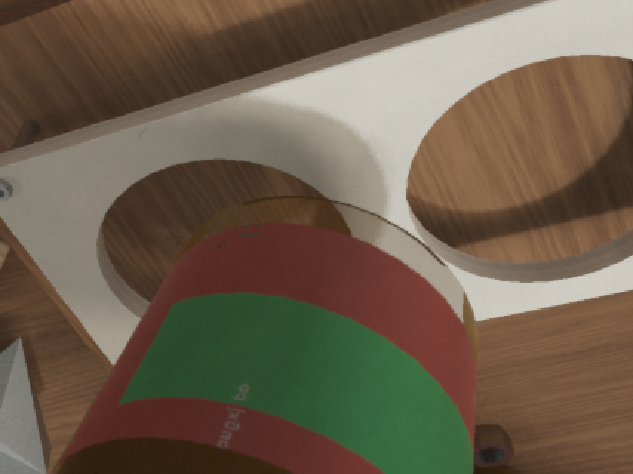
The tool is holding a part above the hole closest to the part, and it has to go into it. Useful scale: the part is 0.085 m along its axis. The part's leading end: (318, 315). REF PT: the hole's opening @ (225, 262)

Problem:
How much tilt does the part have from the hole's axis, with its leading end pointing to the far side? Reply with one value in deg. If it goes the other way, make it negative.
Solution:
4
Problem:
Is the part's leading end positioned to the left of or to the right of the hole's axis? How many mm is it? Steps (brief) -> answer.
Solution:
Leading end at (318, 315), hole at (225, 262)
Gap along the axis ≈ 30.2 mm
Pushed straight in, it lands at (313, 221)
Its miss has a component of 87.1 px right
Scale that way ≈ 3.87 px/mm
Offset = 87.1 / 3.87 = 22.5 mm
Answer: 22.5 mm right
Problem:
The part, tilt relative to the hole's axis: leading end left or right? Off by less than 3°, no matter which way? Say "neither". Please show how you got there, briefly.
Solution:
Leading end at (318, 315)
30 mm back along its center line: (284, 431)
If it were straight, that would be at (326, 445)
The difference has a component of 42.3 px left
At about 5.5 px/mm, that's 42.3 / 5.5 = 7.7 mm
Its tail end leans asin(7.7 / 30) = 15° that way, so its leading end points right
Answer: Right
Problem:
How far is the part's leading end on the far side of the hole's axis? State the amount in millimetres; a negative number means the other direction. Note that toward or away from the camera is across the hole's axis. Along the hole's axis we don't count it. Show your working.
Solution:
Leading end at (318, 315), hole at (225, 262)
Gap along the axis ≈ 30.2 mm
Pushed straight in, it lands at (313, 221)
Its miss has a component of 42.9 px to the near side
Scale that way ≈ 2.81 px/mm
Offset = 42.9 / 2.81 = 15.3 mm
Answer: -15.3
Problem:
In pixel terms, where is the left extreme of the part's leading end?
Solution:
(186, 286)
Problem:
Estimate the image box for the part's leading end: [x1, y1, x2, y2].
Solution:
[186, 198, 466, 415]
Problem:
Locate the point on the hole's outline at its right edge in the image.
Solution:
(355, 265)
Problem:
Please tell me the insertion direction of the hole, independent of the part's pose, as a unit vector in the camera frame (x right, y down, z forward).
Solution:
[0.05, -0.57, 0.82]
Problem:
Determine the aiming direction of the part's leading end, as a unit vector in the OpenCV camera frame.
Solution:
[0.30, -0.48, 0.82]
